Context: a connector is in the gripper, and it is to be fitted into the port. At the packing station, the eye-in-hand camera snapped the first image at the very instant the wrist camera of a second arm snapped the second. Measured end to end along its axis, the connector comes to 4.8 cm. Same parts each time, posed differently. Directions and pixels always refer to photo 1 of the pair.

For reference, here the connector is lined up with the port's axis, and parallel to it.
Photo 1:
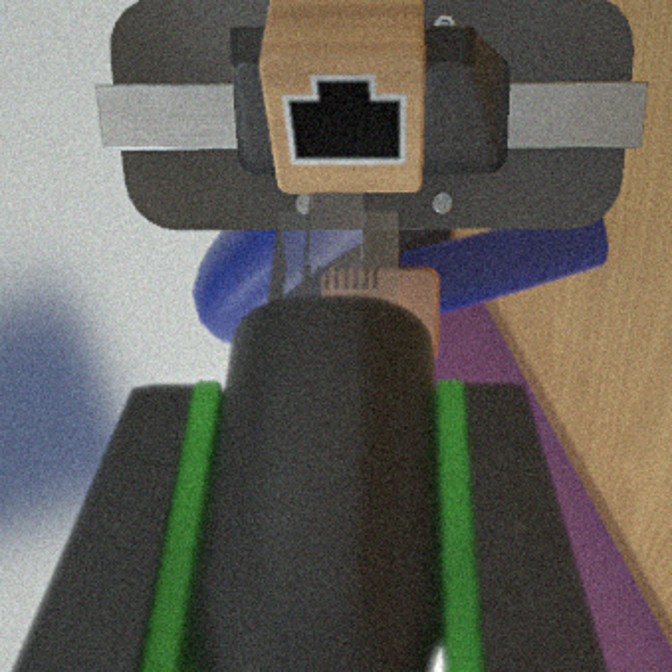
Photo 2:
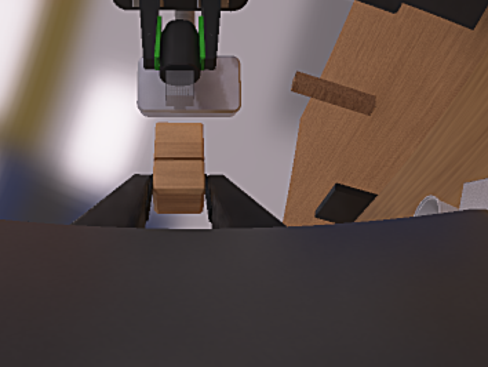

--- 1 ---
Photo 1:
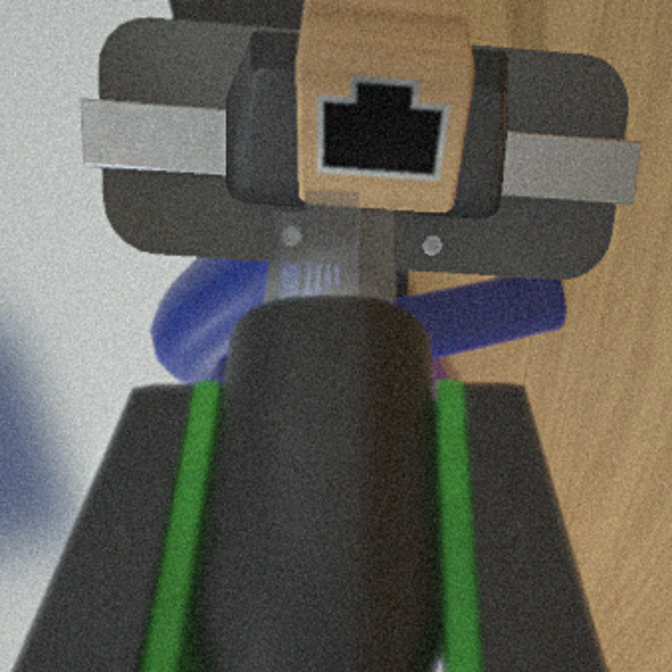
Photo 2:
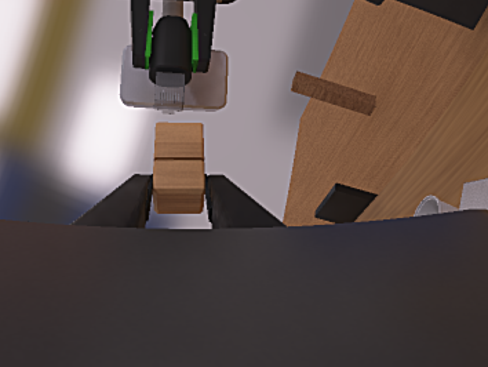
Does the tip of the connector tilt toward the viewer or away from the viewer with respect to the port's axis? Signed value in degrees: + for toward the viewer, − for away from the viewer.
+4.2
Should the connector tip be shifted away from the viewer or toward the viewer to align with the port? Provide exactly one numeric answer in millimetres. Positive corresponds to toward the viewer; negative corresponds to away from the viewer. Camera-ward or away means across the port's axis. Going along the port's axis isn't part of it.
+4.0
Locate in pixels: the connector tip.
(335, 236)
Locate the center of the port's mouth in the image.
(381, 139)
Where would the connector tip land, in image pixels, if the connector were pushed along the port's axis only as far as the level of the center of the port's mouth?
(340, 171)
